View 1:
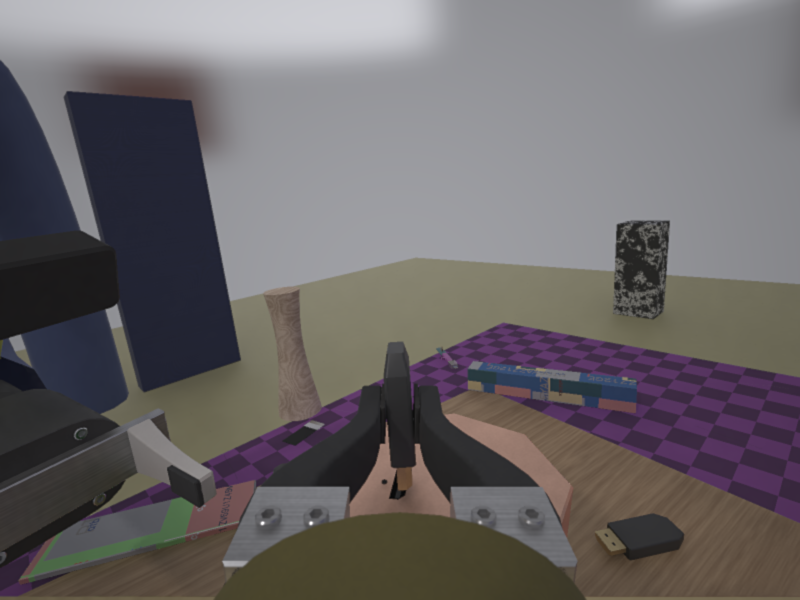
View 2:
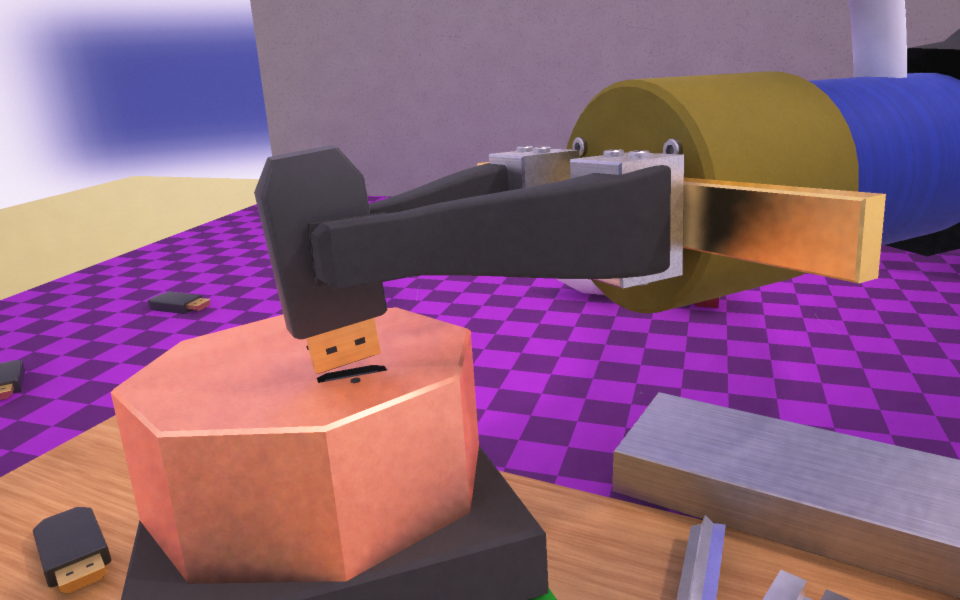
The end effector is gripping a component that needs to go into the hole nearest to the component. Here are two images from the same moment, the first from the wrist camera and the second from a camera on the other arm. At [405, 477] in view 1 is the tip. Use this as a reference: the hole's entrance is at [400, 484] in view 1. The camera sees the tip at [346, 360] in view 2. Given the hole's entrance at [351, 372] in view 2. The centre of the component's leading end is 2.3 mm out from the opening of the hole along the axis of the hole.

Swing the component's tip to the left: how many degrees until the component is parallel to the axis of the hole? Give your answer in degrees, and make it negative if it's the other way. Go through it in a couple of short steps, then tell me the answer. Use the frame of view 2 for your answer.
Tip at [346, 360]
30 mm back along its center line: [317, 223]
If it were straight, that would be at [328, 219]
The difference has a component of 11.0 px to the left
At about 5.2 px/mm, that's 11.0 / 5.2 = 2.1 mm
Its tail end leans asin(2.1 / 30) = 4° that way, so its tip points to the right
So: 4
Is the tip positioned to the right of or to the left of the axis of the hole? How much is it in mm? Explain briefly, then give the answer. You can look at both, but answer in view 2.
Tip at [346, 360], hole at [351, 372]
Gap along the axis ≈ 2.3 mm
Pushed straight in, it lands at [347, 370]
Its miss has a component of 3.7 px to the left
Scale that way ≈ 4.85 px/mm
Offset = 3.7 / 4.85 = 0.8 mm
So: left, 0.8 mm
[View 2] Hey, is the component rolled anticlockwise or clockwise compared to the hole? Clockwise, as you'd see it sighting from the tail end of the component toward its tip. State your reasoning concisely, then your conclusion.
Across its tip, its midline runs from [314, 370] to [377, 350]
Matched to the hole, that would run from [312, 368] to [378, 352]
So it's rolled about 9° anticlockwise
So: anticlockwise
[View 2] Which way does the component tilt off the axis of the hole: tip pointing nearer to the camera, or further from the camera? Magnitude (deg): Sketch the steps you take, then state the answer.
Tip at [346, 360]
30 mm back along its center line: [317, 223]
If it were straight, that would be at [328, 219]
The difference has a component of 2.1 px nearer to the camera
At about 0.74 px/mm, that's 2.1 / 0.74 = 2.8 mm
Its tail end leans asin(2.8 / 30) = 5° that way, so its tip points further from the camera
So: further, 5 deg
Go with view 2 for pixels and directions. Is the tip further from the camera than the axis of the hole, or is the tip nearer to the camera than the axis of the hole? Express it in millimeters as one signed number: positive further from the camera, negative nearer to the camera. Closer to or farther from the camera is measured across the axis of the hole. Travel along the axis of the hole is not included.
1.6
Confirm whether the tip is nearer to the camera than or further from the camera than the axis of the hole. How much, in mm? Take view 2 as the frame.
further, 1.6 mm
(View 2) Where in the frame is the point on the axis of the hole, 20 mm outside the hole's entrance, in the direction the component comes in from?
[339, 280]
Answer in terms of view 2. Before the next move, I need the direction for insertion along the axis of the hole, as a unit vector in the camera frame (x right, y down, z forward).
[0.07, 0.96, 0.27]
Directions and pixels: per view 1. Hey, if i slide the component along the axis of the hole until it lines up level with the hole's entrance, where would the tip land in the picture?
[405, 483]
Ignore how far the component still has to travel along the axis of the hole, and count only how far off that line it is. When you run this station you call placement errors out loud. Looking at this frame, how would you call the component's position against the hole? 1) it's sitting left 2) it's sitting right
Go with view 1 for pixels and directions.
2
